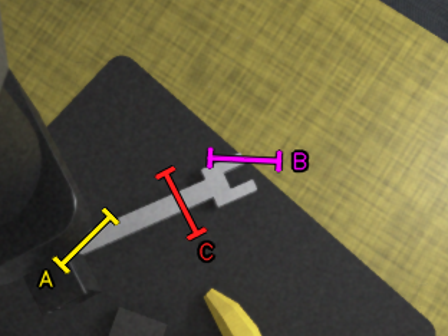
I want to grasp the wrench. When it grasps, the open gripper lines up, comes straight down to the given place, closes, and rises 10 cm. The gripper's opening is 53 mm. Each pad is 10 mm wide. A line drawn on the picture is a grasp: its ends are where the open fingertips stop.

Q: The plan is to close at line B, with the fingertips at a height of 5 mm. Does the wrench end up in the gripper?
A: No
